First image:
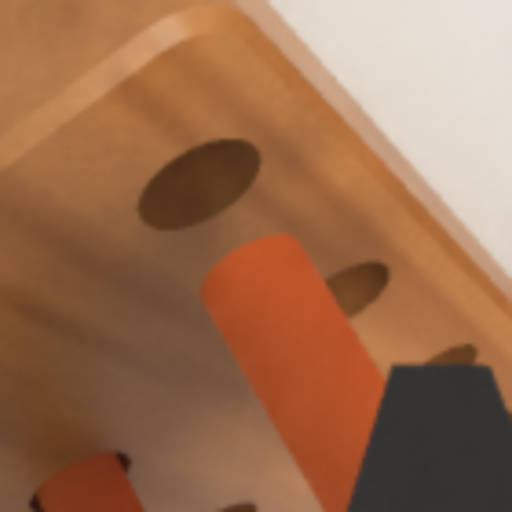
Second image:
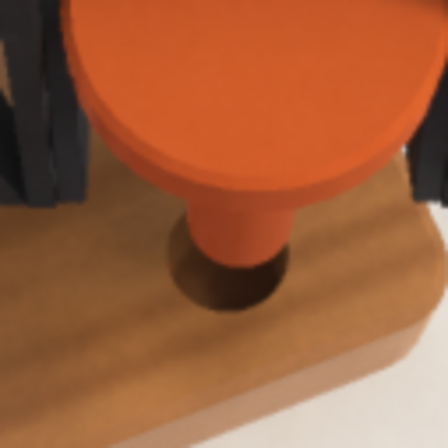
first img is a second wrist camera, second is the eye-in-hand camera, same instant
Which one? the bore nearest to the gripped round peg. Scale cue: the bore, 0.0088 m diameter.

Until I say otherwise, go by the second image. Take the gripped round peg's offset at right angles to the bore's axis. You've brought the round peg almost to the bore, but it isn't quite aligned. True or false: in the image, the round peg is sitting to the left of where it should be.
False
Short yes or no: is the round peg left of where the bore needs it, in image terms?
No
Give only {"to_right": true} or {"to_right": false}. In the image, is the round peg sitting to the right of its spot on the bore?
{"to_right": true}
